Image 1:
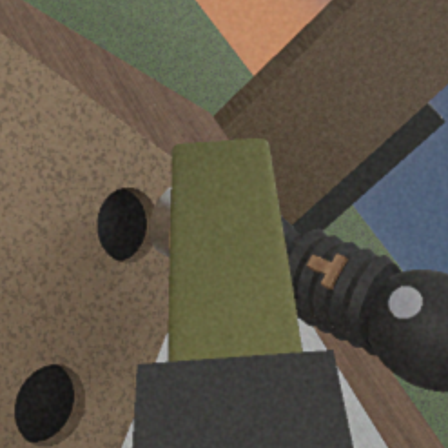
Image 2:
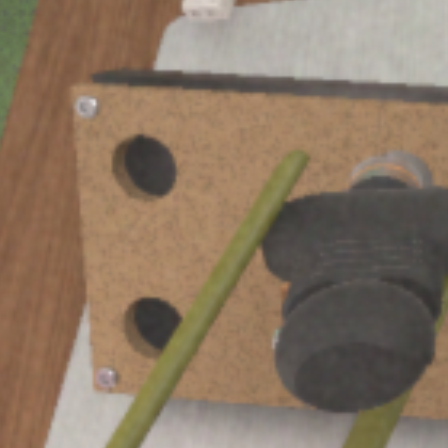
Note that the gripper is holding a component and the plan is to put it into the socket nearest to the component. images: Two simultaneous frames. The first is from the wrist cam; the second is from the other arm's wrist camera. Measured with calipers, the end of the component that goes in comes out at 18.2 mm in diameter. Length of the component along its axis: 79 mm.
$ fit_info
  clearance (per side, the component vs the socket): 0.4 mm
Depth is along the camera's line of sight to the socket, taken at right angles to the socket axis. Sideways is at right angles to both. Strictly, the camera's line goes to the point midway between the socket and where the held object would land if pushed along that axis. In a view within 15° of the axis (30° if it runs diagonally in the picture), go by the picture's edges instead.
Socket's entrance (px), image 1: [128, 224]
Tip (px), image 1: [173, 217]
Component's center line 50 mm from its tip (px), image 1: [350, 294]
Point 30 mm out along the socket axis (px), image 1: [206, 226]
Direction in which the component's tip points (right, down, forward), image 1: [-0.78, -0.31, 0.55]
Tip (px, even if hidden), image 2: [385, 185]
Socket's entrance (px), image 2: [400, 184]
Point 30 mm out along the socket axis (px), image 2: [347, 216]
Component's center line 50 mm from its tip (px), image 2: [367, 290]
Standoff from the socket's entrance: 13.7 mm
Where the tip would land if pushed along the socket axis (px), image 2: [408, 173]
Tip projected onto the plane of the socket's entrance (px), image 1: [139, 217]
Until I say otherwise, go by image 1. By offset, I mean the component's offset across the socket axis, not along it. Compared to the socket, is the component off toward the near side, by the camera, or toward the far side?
Toward the far side, 3.5 mm.
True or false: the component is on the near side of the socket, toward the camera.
False
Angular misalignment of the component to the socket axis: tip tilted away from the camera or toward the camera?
Toward
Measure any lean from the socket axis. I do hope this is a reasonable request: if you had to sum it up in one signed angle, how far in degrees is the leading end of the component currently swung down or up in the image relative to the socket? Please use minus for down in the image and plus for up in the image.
+18°
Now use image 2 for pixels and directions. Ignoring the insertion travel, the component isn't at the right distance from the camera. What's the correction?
Move it farther from the camera.
